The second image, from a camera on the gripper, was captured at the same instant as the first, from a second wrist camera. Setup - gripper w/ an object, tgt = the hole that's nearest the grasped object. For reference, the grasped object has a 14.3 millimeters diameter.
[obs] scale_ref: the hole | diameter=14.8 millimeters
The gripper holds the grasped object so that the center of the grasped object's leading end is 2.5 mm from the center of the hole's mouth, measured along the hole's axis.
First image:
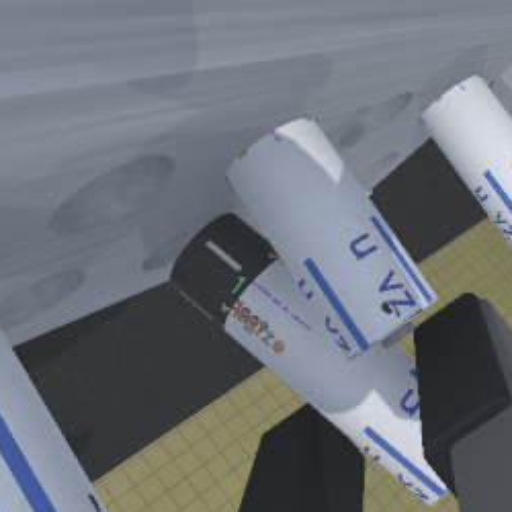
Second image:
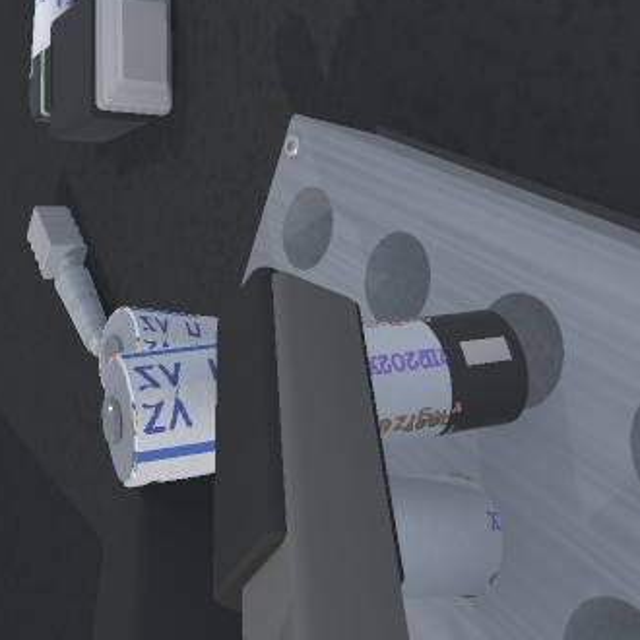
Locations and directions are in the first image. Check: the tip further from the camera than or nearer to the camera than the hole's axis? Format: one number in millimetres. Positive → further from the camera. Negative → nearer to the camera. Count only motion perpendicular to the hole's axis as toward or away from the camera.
-1.7
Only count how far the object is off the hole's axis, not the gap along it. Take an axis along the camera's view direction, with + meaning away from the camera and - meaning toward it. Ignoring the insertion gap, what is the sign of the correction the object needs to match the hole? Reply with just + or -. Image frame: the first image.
+
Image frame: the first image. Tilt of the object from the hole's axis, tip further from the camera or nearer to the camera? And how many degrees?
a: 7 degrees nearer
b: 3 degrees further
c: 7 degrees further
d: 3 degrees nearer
c
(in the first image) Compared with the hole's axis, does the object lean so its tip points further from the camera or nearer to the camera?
further
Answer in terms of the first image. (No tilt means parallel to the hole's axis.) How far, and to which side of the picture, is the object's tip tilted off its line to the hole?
16° to the left
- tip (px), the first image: [202, 248]
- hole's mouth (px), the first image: [184, 243]
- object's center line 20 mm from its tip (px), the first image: [300, 330]
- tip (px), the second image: [495, 365]
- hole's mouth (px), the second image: [517, 349]
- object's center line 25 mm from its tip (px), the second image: [320, 390]
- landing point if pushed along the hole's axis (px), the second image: [509, 367]
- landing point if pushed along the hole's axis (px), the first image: [194, 234]
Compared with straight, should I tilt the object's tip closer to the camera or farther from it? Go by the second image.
Farther from the camera.
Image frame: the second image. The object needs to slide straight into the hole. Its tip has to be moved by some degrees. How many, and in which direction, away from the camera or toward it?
12 degrees, away from the camera.
